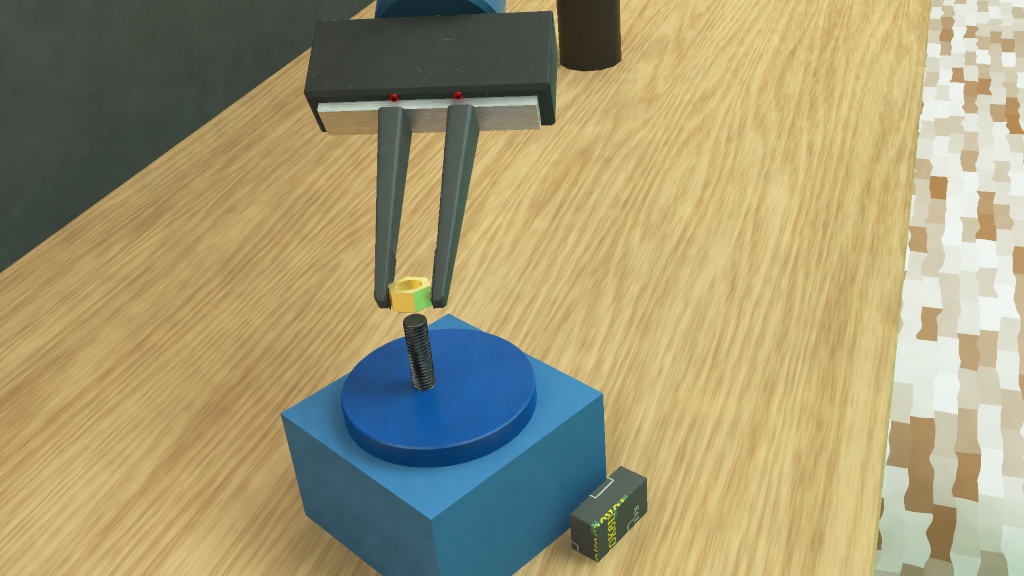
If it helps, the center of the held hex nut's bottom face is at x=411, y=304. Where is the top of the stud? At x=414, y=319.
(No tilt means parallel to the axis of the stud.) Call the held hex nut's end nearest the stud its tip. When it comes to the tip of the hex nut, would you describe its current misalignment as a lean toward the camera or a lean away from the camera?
Toward

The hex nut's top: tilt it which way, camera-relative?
Toward the camera.

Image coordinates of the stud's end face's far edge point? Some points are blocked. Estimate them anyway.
x=413, y=313

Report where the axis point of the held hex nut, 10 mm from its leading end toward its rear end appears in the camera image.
x=408, y=285

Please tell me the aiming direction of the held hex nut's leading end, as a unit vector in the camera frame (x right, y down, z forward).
[0.11, 0.92, 0.38]

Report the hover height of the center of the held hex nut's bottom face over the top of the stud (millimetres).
8.3 mm

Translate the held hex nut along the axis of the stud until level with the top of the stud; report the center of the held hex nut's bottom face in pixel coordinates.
x=414, y=318

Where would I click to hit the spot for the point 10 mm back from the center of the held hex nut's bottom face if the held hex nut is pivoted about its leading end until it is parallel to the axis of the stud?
x=409, y=286
